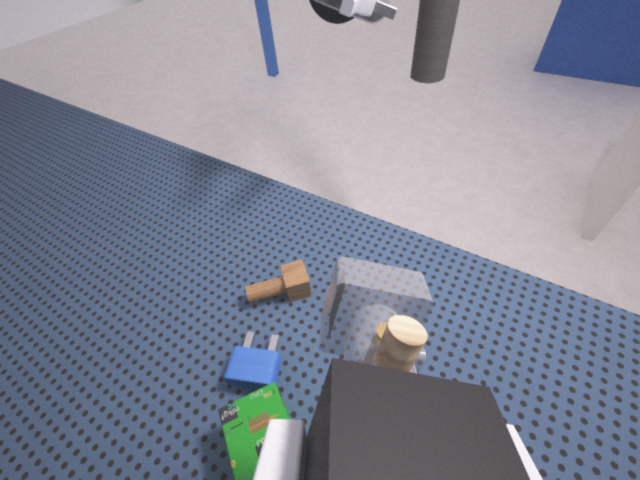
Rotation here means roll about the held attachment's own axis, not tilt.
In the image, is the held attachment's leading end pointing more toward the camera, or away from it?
Away
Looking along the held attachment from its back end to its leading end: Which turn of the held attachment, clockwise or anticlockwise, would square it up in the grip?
Anticlockwise
